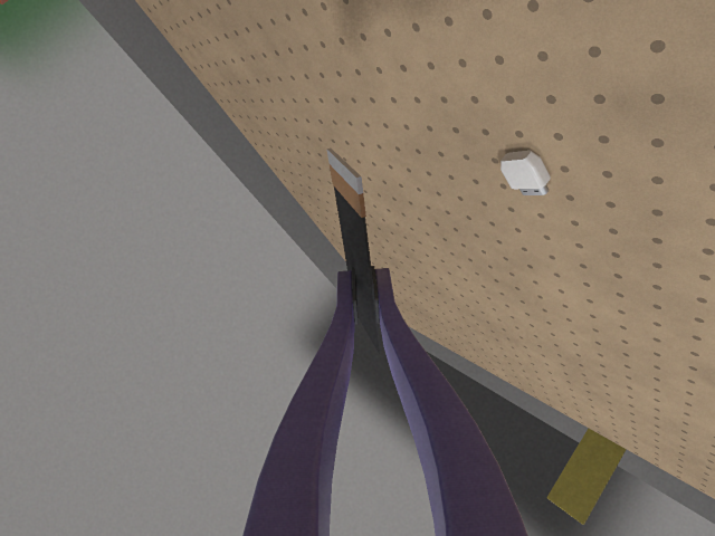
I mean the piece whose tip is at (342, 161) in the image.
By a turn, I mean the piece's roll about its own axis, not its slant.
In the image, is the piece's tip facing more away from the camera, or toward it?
toward
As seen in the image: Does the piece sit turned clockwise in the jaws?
no
